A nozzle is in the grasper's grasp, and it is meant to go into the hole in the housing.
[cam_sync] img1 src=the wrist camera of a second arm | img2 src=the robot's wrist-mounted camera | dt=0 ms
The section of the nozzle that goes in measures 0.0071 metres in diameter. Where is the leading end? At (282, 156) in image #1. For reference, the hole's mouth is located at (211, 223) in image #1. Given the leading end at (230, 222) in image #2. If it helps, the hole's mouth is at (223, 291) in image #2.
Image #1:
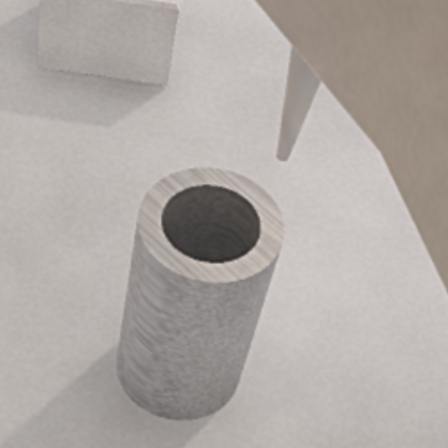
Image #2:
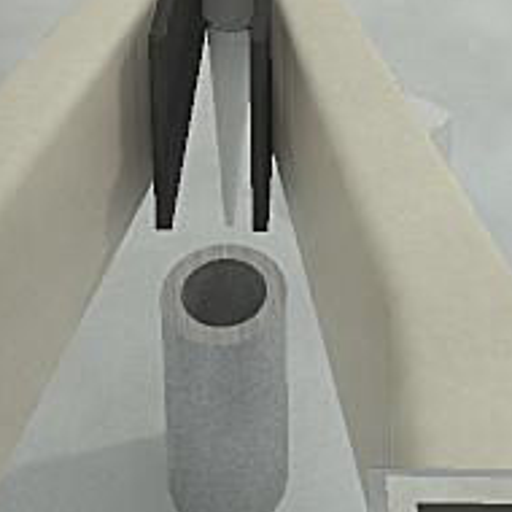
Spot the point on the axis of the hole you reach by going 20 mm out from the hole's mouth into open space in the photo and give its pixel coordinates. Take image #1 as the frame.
(237, 107)
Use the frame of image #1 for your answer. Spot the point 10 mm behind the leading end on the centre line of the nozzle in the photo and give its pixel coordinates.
(301, 87)
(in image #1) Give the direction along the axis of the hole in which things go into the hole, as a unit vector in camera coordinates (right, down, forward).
[-0.03, 0.51, 0.86]
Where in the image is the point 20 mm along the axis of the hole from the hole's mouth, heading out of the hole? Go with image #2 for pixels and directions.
(221, 173)
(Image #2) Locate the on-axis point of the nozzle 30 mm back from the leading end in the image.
(232, 20)
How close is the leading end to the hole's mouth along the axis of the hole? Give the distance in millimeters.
17.8 mm
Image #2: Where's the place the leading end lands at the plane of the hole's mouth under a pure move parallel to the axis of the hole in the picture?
(232, 331)
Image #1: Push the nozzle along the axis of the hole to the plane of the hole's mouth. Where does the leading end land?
(254, 256)
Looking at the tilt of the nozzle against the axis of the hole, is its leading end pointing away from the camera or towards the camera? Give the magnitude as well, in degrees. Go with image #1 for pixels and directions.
Towards, 3°
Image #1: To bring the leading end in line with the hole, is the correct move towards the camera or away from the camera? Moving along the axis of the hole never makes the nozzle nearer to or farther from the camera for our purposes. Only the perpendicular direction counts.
Away
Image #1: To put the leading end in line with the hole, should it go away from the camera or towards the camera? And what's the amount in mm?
Away, 3.5 mm
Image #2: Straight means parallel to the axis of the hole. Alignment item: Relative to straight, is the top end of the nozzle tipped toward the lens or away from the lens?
The top end is tipped 2° away from the lens.
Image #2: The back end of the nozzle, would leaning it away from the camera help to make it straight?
No
